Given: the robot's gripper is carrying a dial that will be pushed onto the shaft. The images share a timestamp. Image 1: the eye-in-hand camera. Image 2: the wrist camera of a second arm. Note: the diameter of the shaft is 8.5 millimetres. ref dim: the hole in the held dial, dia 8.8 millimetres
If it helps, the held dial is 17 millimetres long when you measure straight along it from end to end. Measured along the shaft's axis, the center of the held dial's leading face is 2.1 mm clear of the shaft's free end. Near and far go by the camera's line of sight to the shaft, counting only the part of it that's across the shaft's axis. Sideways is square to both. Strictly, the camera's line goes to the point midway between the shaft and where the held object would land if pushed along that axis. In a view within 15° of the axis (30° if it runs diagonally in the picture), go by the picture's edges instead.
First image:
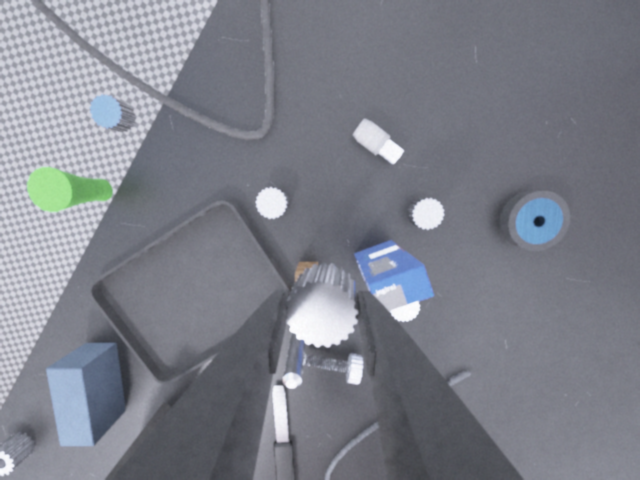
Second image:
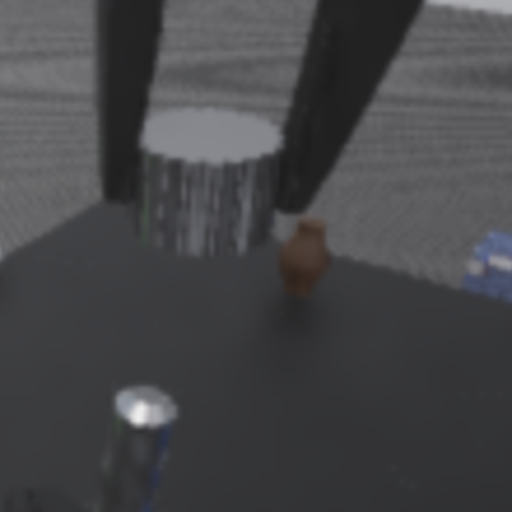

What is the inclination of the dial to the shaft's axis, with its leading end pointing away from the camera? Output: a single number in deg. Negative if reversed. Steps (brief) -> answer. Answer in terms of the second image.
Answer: If it were straight, the dial would be seen about 61° from end-on
It's seen about 63° from end-on
Its rear end leans 63 - 61 = 2° farther from the camera, so its leading end points closer to the camera
Answer: -2
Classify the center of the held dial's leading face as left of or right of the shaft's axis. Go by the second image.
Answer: right
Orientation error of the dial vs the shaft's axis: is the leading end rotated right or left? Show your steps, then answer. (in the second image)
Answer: Leading end at [198, 224]
10 mm back along its center line: [203, 173]
If it were straight, that would be at [209, 174]
The difference has a component of 6.6 px left
At about 6.14 px/mm, that's 6.6 / 6.14 = 1.1 mm
Its rear end leans asin(1.1 / 10) = 6° that way, so its leading end points right
Answer: right
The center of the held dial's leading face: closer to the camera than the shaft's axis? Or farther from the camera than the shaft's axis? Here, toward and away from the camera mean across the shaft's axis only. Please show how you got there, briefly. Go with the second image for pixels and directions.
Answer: The second image: leading end at [198, 224], shaft at [147, 395]
The first image: leading end at [325, 292], shaft at [291, 384]
Let g be the gap along the axis, d the offset away from the second image's camera, and s the offset to the right in the second image
s ≈ 1.7 mm
In the second image it looks 31.4 mm out along the axis: 0.8 g + 0.61 d = 31.4
In the first image it looks -32.9 mm out along the axis: 0.71 g - 0.7 d + 0.09 s = -32.9
Solving: g = 1.8 mm, d = 49.1 mm
Answer: farther
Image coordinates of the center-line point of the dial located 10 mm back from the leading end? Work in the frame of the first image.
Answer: [322, 304]
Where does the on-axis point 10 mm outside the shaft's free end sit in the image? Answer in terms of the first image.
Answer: [288, 403]
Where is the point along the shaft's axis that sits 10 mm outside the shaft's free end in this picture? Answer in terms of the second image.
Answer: [159, 340]
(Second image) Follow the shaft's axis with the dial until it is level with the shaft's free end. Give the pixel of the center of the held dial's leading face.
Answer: [195, 234]
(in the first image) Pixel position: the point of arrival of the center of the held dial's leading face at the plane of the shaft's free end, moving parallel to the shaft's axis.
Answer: [325, 289]
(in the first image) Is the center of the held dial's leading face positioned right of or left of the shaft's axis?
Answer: right
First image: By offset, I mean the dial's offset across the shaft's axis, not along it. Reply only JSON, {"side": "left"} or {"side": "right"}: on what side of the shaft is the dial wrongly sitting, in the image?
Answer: {"side": "right"}
